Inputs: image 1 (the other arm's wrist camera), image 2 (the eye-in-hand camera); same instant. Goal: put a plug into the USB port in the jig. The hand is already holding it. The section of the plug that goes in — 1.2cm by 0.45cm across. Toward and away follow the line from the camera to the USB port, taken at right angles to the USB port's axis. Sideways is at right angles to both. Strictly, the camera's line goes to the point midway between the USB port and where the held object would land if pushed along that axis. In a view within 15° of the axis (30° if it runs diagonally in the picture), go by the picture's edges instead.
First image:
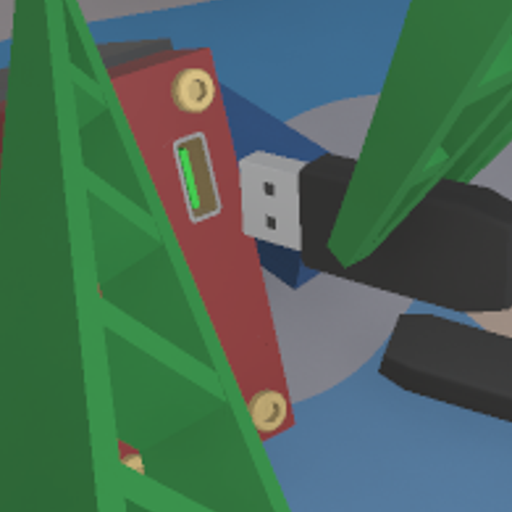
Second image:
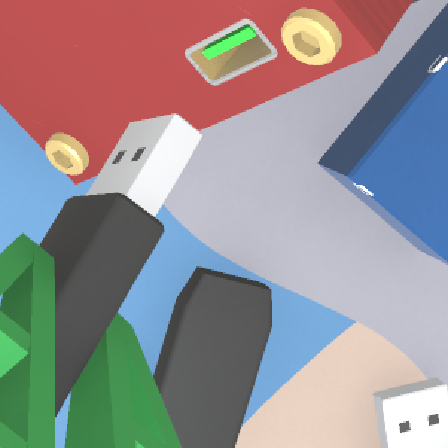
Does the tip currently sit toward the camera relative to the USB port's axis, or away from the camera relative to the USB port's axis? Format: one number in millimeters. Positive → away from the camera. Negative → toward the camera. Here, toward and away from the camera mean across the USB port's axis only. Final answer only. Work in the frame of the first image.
0.6

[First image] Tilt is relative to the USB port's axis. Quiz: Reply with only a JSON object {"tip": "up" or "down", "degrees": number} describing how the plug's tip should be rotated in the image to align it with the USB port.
{"tip": "down", "degrees": 7}

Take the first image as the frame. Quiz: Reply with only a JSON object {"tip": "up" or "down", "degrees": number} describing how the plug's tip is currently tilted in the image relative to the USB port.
{"tip": "up", "degrees": 7}

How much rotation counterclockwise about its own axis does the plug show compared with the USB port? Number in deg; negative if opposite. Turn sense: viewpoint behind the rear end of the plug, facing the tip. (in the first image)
-1

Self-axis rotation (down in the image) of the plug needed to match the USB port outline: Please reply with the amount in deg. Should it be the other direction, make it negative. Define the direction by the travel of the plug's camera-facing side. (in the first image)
1

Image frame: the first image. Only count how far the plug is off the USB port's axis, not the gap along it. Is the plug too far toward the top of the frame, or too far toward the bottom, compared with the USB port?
Too far toward the bottom

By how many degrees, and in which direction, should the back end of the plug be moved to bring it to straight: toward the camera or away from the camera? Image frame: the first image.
16°, toward the camera

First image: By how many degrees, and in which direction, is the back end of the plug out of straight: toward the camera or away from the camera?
16°, away from the camera
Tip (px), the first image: (250, 192)
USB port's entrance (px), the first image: (197, 177)
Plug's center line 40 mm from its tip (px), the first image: (486, 253)
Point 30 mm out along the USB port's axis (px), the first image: (317, 188)
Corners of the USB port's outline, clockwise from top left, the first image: (176, 144), (200, 135), (217, 209), (193, 218)
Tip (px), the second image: (166, 127)
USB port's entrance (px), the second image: (229, 53)
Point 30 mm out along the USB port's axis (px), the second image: (100, 218)
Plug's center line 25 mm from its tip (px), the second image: (59, 305)
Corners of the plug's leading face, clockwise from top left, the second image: (130, 120), (176, 111), (204, 134), (157, 142)
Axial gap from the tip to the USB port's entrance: 13.6 mm
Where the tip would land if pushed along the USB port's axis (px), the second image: (221, 56)
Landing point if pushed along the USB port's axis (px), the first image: (199, 186)

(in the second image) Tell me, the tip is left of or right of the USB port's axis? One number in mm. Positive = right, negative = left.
-0.5

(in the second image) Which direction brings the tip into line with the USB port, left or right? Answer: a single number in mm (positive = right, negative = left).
0.5
